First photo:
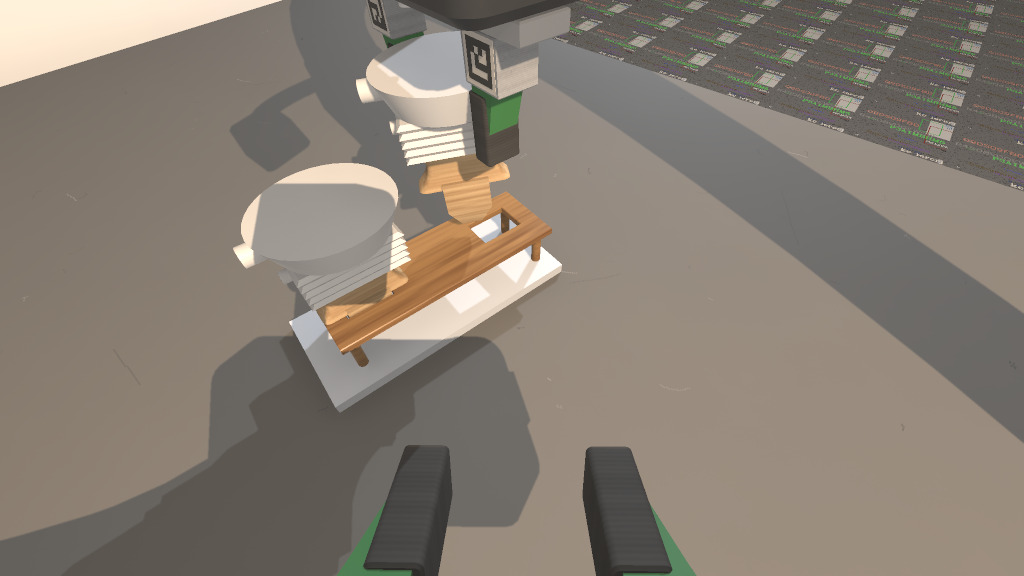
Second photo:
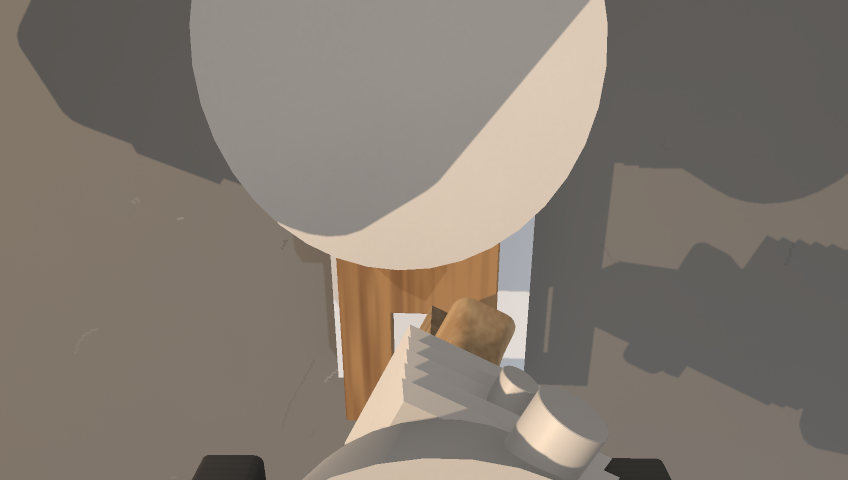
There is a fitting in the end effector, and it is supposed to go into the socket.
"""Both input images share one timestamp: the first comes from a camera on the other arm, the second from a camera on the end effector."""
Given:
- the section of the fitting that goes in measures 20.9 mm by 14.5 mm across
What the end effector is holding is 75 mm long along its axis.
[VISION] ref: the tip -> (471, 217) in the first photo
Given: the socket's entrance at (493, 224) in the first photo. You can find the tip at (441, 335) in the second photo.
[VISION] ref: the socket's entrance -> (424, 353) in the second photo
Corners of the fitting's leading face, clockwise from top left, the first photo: (461, 214), (480, 210), (482, 219), (462, 223)
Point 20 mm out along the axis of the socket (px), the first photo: (492, 193)
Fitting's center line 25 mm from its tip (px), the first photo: (463, 176)
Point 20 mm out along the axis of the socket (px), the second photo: (418, 403)
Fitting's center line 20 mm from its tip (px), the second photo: (439, 382)
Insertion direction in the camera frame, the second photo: [0.07, -0.36, 0.93]
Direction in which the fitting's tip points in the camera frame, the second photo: [0.04, -0.31, 0.95]
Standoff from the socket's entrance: 7.7 mm
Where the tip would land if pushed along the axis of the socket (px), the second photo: (442, 318)
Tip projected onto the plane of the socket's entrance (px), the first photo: (472, 228)

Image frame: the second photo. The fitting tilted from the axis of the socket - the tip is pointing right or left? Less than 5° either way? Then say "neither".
neither

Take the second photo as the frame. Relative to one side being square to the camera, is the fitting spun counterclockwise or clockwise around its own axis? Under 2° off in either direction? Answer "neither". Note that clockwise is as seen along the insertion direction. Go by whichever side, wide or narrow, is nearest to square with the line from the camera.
Clockwise

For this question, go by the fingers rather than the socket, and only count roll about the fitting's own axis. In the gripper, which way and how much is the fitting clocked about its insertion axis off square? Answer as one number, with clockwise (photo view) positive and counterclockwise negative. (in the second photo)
26.6°

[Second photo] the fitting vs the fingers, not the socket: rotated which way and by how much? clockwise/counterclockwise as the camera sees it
clockwise, 26.6°

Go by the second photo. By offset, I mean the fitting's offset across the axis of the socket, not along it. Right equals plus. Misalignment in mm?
3.6 mm

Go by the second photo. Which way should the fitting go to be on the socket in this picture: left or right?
left

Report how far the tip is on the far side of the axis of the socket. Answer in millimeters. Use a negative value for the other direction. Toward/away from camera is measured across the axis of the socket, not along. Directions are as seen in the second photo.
-10.5

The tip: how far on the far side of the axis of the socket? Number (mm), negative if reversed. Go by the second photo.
-10.5

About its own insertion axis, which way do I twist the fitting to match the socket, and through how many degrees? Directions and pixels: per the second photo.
Counterclockwise, through 26.5 degrees.

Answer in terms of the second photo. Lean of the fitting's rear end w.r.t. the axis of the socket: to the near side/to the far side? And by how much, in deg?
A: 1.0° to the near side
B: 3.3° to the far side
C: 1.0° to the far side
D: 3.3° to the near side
D

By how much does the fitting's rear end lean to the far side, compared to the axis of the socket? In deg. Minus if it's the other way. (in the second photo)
-3.3
